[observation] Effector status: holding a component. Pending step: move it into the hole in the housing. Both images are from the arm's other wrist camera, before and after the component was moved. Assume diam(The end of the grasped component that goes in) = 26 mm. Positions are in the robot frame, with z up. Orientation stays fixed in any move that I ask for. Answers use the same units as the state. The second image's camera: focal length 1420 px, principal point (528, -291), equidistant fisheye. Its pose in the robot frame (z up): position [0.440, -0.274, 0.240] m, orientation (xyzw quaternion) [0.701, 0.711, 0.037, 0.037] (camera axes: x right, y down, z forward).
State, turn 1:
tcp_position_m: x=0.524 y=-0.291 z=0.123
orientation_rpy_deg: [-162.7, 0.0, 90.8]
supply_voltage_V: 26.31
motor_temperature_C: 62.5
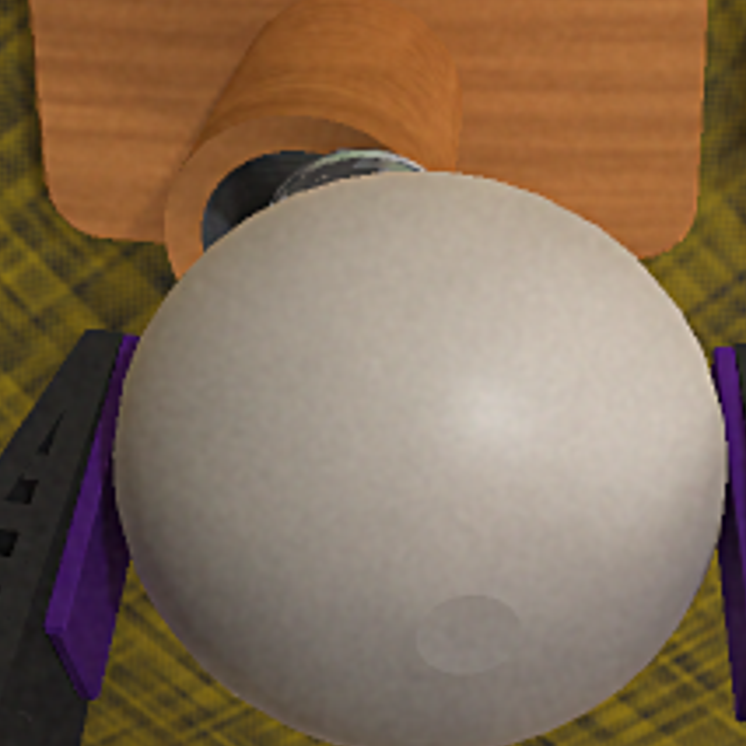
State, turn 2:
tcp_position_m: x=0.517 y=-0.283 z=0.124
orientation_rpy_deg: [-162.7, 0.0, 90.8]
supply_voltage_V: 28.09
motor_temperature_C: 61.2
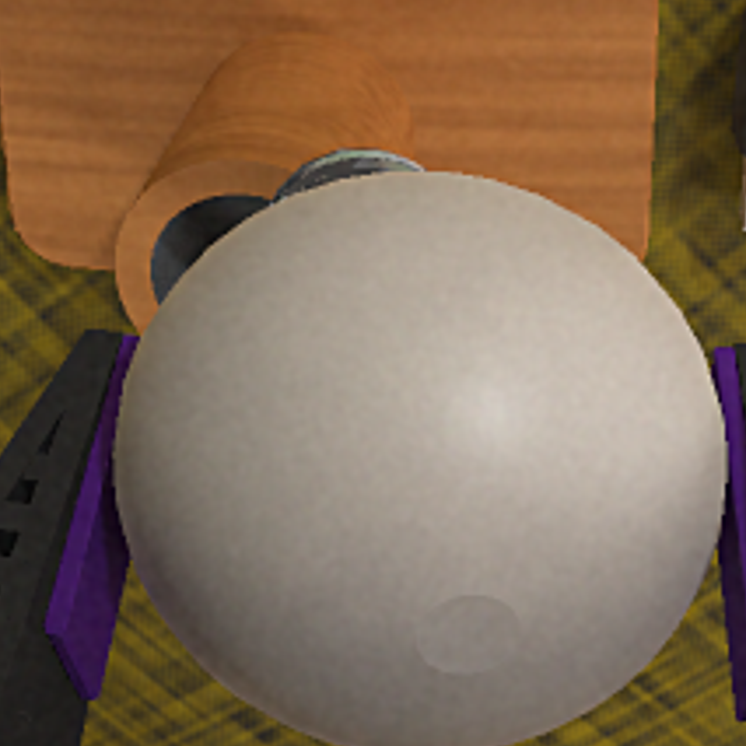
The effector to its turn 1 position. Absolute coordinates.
x=0.524 y=-0.291 z=0.123
